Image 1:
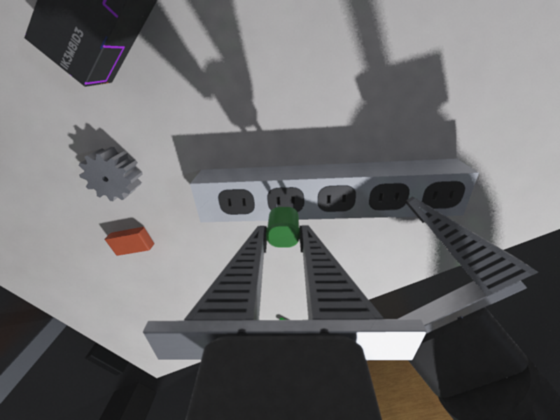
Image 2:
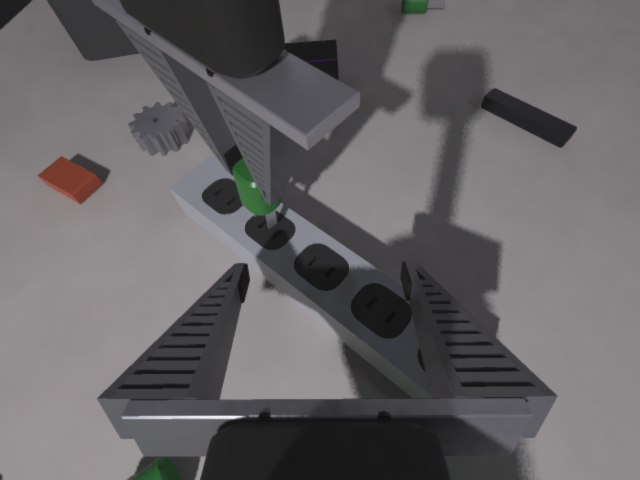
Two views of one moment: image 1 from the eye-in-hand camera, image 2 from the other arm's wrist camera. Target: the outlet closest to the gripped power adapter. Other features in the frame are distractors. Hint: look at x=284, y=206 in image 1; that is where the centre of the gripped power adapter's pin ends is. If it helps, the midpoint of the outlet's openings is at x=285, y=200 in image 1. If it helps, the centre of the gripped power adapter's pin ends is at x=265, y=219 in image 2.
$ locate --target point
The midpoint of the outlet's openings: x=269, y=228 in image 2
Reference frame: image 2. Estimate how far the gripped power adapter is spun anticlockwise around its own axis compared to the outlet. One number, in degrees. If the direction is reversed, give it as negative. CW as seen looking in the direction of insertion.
-3

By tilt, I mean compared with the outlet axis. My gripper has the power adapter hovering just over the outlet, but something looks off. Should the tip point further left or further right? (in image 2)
Further right.

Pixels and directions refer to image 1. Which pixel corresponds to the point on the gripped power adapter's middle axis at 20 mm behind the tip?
x=283, y=218

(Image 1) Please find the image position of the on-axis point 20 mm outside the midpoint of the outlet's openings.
x=284, y=213

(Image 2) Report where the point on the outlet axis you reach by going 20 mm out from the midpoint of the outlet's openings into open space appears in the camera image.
x=263, y=209

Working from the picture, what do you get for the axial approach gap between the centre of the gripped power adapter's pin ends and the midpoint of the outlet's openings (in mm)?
9.0

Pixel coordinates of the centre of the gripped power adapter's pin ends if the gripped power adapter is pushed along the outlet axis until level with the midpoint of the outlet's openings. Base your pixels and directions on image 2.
x=268, y=227

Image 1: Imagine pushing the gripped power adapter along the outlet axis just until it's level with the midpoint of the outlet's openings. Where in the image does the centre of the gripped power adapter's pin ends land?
x=284, y=201

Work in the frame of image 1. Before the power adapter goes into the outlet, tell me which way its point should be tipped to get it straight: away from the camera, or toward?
Toward

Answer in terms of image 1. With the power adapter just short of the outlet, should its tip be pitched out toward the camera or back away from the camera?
Out toward the camera
